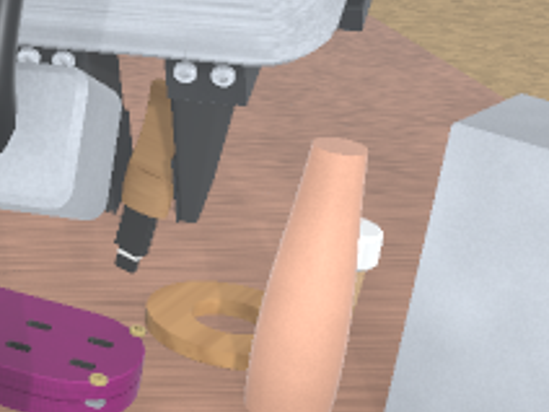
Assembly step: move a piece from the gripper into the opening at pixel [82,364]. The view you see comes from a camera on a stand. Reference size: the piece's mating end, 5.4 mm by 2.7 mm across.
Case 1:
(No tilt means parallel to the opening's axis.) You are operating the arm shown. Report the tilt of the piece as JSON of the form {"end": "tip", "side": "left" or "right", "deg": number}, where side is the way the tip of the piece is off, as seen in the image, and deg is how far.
{"end": "tip", "side": "left", "deg": 6}
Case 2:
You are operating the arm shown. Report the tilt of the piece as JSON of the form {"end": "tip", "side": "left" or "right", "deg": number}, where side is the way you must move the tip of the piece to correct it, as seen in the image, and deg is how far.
{"end": "tip", "side": "right", "deg": 6}
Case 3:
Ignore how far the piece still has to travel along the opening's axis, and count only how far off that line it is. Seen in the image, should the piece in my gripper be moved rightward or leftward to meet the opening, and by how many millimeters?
Leftward, 6.8 mm
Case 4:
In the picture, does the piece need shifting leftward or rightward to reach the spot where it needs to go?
It needs shifting leftward.
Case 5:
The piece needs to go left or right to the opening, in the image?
Left
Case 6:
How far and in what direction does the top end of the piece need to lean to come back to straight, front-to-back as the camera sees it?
3° away from the camera
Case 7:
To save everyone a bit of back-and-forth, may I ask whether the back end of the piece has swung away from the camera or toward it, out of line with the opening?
Toward
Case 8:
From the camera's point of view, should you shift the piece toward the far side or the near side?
The near side
